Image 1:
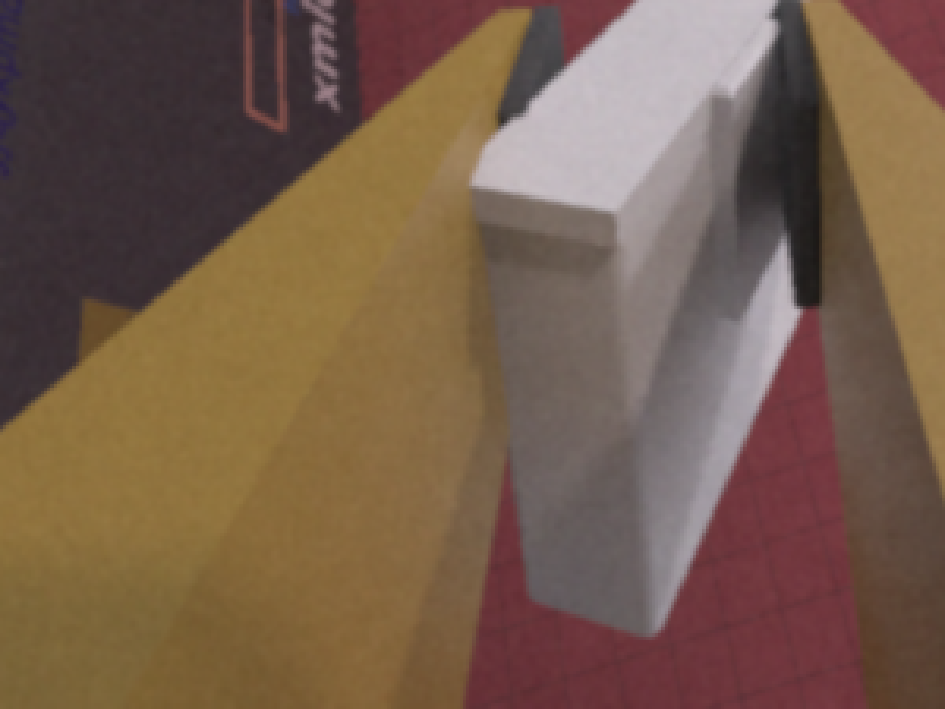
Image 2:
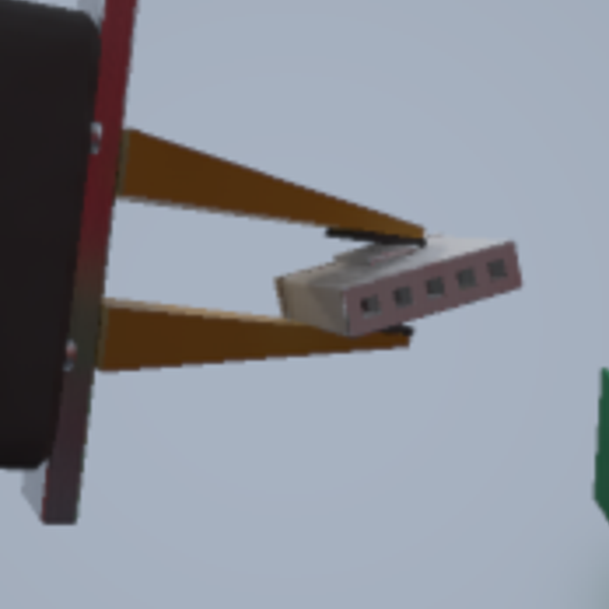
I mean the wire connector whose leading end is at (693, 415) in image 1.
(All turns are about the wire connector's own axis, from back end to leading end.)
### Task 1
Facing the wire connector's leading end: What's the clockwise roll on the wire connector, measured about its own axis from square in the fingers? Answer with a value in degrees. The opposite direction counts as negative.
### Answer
-21
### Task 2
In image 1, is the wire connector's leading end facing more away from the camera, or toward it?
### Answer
away
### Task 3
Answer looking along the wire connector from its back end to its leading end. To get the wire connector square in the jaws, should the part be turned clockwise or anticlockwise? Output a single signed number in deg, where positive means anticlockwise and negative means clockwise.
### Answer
21
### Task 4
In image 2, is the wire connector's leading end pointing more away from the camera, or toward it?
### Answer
toward
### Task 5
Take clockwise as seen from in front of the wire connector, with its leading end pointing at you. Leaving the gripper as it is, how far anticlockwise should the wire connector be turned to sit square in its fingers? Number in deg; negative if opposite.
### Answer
-21
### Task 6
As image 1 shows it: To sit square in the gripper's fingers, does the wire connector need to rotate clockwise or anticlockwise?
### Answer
anticlockwise
